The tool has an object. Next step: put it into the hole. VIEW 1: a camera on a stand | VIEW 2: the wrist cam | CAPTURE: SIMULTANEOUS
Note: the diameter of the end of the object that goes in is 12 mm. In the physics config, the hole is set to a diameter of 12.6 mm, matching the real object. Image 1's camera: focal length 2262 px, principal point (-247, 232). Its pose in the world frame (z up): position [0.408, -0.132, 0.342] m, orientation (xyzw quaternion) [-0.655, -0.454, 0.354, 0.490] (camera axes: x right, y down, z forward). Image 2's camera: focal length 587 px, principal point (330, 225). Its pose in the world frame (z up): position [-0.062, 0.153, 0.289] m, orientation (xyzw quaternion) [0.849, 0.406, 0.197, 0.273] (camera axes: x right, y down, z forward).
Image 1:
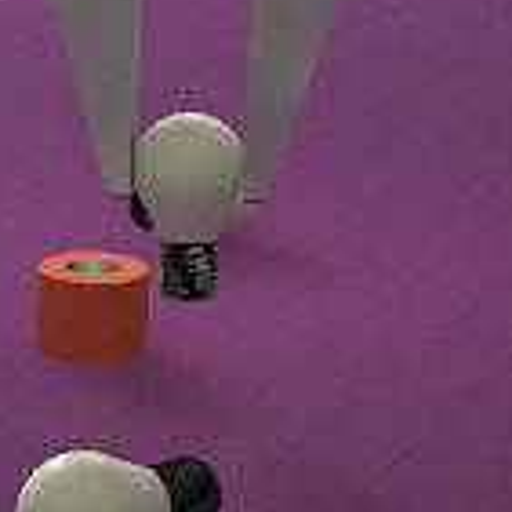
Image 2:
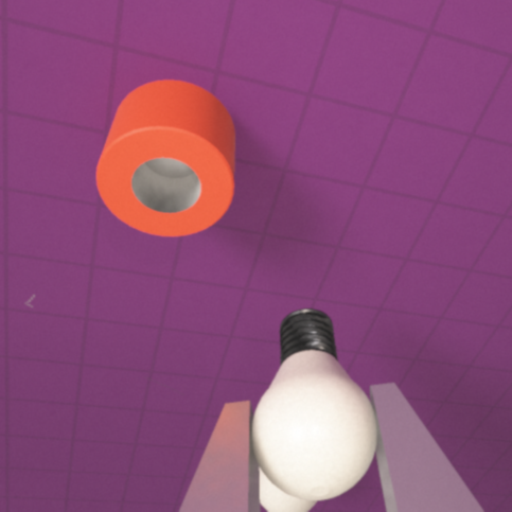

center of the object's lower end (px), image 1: (187, 293)
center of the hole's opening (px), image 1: (93, 267)
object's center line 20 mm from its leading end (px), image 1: (189, 198)
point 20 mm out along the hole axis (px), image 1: (95, 180)
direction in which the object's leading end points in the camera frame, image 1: [0.03, 0.97, 0.24]
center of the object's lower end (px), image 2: (306, 326)
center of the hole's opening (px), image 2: (166, 186)
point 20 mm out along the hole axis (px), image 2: (153, 258)
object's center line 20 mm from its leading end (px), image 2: (312, 403)
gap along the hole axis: 6 mm
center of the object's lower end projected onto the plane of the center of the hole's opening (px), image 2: (304, 305)
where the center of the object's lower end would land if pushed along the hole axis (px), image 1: (186, 321)

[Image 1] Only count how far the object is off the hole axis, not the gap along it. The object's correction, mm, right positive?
-20 mm

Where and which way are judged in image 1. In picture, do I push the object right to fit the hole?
No

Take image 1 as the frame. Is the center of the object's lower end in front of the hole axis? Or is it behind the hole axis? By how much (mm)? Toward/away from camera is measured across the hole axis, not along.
38 mm in front

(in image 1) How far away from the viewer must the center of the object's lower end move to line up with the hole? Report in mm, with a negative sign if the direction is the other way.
+38

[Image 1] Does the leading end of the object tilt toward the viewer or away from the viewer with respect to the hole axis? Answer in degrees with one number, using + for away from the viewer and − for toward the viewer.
-1.4

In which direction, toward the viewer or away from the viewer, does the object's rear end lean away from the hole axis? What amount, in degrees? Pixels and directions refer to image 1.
1.4° away
